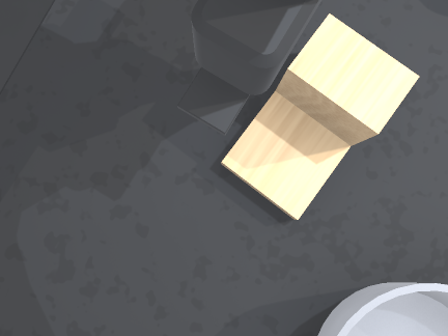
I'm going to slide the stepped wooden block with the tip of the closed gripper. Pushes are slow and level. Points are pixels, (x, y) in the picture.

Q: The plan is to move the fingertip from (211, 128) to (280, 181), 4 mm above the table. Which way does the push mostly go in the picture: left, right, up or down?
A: right

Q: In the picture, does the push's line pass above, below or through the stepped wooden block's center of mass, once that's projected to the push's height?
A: Below it

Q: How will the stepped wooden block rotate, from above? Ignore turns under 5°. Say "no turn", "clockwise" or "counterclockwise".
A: counterclockwise
